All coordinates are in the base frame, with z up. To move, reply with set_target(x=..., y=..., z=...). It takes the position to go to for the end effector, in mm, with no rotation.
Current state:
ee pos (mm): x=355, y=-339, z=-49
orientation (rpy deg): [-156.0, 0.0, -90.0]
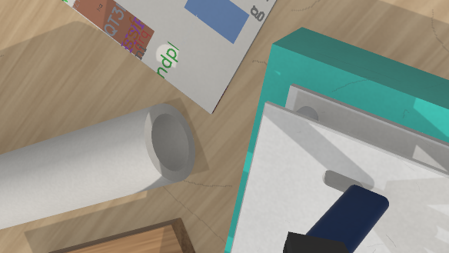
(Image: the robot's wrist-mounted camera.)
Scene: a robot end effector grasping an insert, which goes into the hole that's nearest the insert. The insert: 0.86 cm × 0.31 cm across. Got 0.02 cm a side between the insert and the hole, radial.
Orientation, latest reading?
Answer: [-156.0, 0.0, -90.0]
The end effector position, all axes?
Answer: x=355, y=-339, z=-49
